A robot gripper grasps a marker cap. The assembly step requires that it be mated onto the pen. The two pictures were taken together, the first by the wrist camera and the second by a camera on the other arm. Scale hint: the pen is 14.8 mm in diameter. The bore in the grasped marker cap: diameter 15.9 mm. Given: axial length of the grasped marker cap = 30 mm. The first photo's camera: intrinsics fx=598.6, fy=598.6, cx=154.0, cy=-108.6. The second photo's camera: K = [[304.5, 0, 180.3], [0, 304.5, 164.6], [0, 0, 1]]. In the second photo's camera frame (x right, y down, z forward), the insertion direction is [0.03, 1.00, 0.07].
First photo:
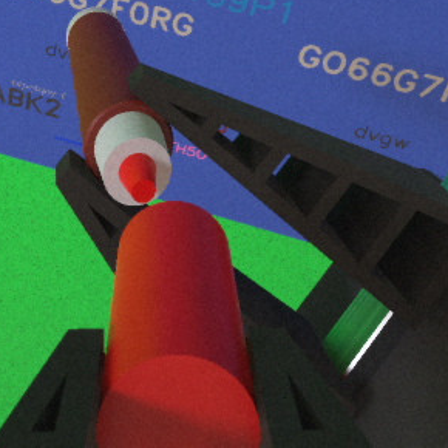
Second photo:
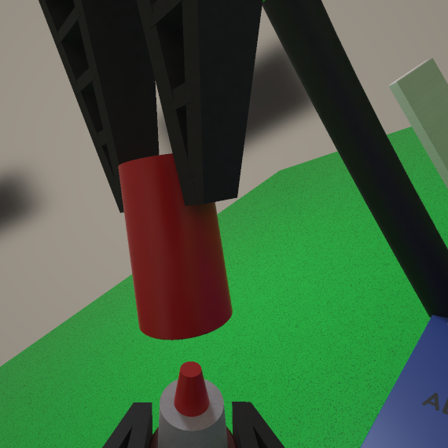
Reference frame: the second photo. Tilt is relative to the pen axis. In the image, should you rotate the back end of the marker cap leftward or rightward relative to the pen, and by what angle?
Rightward, 7°

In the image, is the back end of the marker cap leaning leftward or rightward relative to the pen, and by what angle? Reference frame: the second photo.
Leftward, 7°

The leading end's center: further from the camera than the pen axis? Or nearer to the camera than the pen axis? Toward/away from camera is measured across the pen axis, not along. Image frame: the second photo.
nearer

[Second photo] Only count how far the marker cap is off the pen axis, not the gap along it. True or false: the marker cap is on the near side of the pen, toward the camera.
True

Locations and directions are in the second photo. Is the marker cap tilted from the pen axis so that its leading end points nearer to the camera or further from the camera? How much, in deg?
nearer, 9°
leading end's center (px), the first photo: [174, 254]
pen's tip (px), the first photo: [143, 191]
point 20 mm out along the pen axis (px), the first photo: [166, 264]
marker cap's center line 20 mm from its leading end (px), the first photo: [176, 356]
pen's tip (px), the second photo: [190, 369]
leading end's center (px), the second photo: [185, 317]
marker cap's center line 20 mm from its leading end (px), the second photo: [170, 212]
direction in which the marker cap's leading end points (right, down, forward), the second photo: [0.15, 0.98, -0.10]
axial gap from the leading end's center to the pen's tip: 1.34 cm
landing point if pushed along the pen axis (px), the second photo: [187, 384]
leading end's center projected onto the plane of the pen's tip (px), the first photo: [157, 206]

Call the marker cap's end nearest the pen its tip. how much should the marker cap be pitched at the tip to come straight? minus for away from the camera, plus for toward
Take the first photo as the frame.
+4°

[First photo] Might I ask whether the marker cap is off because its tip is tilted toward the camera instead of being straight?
No
